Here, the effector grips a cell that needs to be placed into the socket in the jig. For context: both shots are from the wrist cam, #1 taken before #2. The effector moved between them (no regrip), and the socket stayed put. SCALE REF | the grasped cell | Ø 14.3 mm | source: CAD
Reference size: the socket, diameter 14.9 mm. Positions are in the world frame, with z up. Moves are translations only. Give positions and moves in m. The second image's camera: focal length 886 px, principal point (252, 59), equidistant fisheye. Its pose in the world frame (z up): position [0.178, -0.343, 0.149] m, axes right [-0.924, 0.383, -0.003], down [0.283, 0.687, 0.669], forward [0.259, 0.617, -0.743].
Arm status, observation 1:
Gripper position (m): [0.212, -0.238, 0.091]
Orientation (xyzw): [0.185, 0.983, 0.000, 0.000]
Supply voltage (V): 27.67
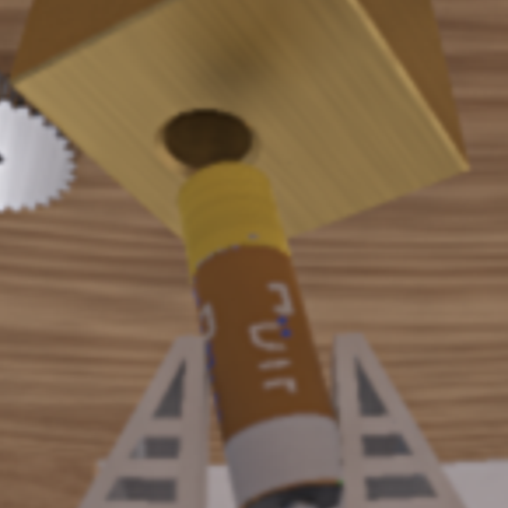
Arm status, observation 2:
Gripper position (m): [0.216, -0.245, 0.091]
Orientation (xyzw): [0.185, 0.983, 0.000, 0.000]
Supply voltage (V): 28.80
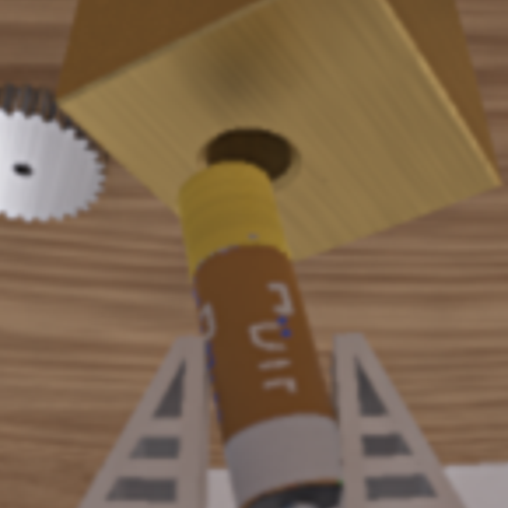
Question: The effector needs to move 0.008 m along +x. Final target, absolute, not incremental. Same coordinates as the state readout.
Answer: [0.224, -0.245, 0.091]

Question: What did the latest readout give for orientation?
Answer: [0.185, 0.983, 0.000, 0.000]
